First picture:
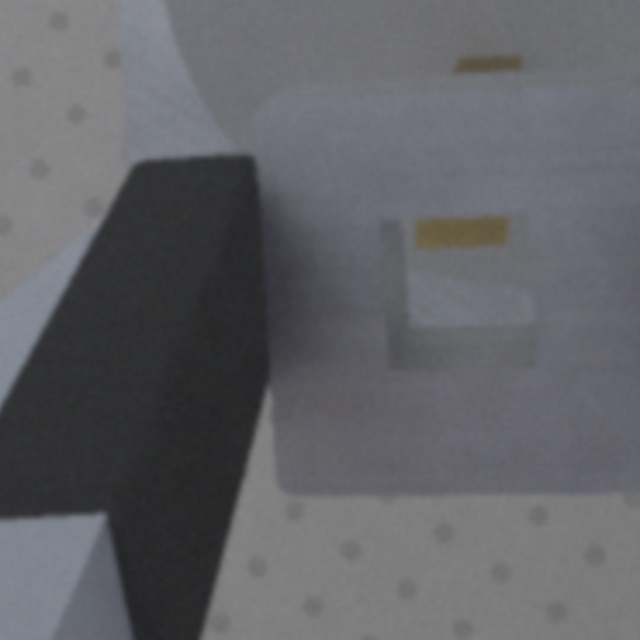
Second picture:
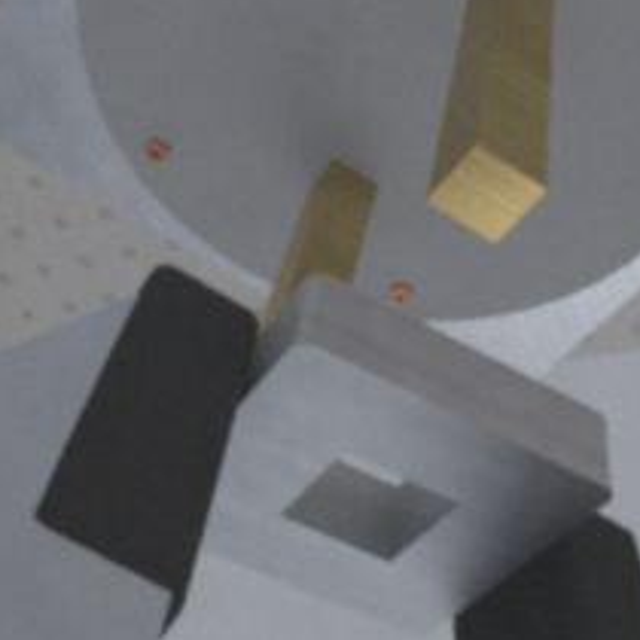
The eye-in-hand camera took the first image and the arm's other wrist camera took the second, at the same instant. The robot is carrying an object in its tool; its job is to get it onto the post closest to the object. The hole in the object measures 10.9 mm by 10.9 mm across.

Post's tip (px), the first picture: (458, 201)
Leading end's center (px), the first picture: (473, 256)
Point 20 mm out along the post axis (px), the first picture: (437, 271)
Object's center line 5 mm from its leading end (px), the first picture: (463, 280)
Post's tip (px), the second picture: (485, 195)
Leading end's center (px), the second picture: (378, 433)
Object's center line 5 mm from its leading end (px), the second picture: (371, 483)
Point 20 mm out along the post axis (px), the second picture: (470, 320)
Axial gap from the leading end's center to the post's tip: 32.7 mm
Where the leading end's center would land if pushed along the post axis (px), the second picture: (424, 206)
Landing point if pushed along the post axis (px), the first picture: (497, 146)

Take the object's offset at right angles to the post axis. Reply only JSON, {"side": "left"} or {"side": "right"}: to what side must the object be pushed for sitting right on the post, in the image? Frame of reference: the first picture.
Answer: {"side": "left"}

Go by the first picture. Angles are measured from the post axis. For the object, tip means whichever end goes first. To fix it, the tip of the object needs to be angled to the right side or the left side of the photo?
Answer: It needs to be angled to the left side.

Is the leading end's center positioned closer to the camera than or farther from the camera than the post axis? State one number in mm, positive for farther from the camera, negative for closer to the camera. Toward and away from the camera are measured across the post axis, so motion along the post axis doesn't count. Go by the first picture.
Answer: -6.9
